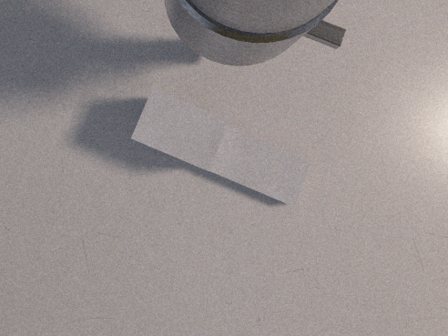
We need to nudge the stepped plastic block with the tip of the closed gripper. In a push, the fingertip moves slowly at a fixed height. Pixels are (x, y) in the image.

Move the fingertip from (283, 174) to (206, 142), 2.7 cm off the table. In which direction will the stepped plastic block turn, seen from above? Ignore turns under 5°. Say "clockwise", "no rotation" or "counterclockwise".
no rotation
